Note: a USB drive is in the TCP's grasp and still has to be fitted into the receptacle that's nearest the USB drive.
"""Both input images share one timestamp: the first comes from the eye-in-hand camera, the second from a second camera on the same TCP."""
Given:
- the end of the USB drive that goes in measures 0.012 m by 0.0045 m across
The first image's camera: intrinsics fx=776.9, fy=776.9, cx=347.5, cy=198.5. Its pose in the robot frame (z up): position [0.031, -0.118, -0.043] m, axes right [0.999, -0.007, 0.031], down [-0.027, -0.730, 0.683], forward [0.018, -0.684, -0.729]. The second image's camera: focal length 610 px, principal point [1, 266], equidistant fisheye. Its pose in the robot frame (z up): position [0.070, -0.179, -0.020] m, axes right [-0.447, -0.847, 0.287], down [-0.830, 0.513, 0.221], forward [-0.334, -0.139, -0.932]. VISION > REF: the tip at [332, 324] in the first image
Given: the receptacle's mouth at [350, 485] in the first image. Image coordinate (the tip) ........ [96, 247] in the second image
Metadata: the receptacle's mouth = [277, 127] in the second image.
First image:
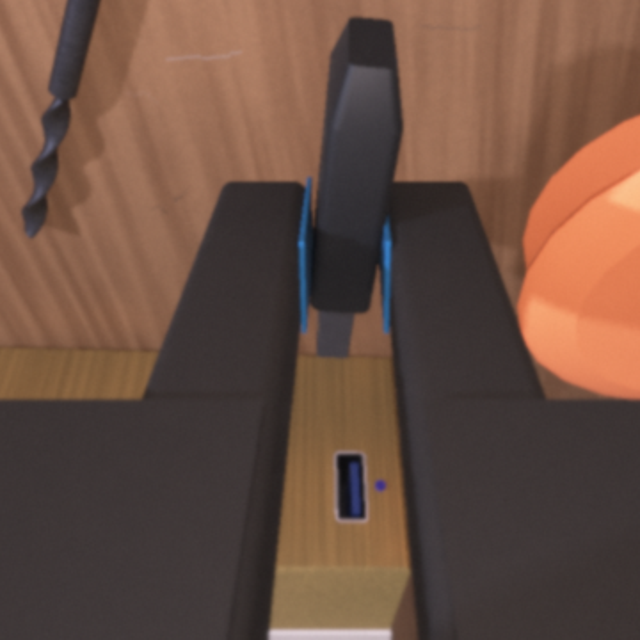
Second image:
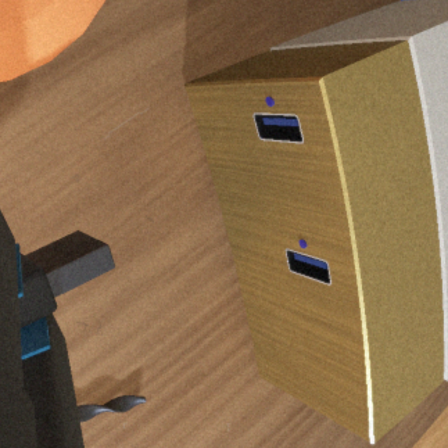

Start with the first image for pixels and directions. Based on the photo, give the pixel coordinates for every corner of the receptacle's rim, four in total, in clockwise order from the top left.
[336, 453], [363, 453], [366, 520], [337, 520]

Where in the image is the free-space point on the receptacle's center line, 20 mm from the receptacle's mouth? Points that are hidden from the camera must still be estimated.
[362, 427]

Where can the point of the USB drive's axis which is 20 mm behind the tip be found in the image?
[345, 227]

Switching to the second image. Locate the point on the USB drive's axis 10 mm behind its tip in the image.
[46, 272]

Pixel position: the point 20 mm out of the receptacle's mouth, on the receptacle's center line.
[199, 165]

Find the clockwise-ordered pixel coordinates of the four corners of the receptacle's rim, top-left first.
[253, 114], [296, 115], [303, 142], [260, 138]

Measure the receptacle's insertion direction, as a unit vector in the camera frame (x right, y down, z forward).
[0.89, -0.43, 0.17]

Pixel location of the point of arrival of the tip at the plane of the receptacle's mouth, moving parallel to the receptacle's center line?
[274, 158]

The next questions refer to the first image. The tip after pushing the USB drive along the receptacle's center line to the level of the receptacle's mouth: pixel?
[314, 467]

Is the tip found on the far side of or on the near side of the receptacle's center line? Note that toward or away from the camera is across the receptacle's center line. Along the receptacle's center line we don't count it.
Far side

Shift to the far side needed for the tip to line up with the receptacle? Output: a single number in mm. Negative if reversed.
-2.3

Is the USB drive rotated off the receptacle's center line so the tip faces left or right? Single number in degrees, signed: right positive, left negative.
-1

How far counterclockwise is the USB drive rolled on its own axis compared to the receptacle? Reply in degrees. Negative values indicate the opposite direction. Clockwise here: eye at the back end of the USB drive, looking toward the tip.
-2
